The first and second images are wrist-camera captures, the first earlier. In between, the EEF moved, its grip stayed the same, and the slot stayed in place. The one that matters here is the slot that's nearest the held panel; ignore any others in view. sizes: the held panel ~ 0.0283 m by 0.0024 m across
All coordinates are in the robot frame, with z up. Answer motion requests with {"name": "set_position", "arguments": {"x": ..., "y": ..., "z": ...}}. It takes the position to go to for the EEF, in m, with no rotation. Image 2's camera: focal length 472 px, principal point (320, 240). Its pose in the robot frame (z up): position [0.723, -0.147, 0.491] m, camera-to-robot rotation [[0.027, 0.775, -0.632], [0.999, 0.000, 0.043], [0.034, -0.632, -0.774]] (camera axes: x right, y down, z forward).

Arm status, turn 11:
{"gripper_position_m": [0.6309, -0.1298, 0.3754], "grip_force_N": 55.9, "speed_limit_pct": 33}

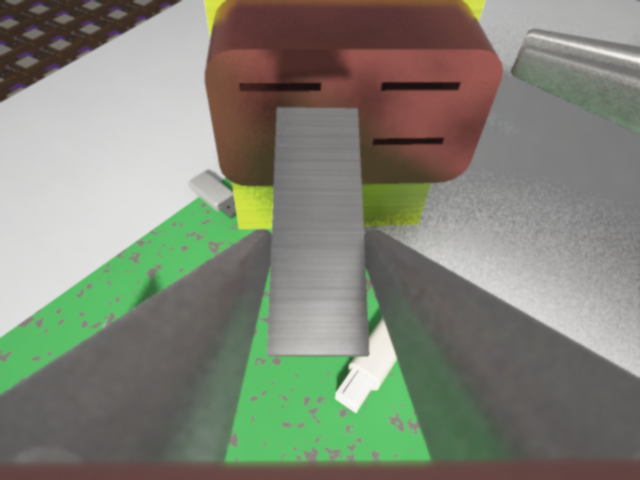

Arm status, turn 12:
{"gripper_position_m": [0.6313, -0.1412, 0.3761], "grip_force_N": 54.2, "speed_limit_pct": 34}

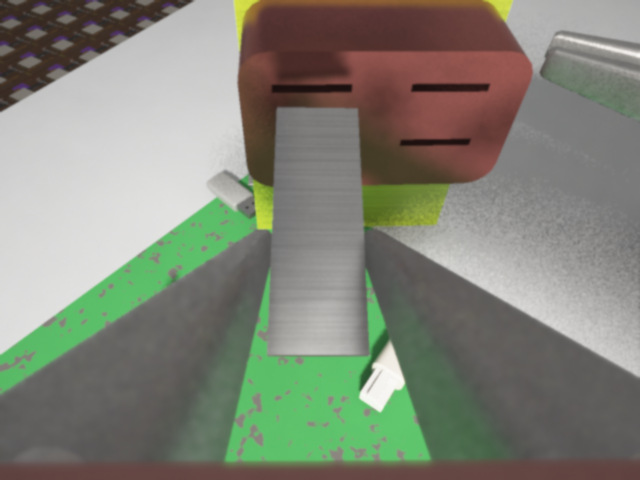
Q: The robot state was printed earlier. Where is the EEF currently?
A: [0.6313, -0.1412, 0.3761]

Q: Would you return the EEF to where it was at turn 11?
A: {"name": "set_position", "arguments": {"x": 0.6309, "y": -0.1298, "z": 0.3754}}

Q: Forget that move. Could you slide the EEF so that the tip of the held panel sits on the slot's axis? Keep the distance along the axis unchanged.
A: {"name": "set_position", "arguments": {"x": 0.6313, "y": -0.1425, "z": 0.3775}}
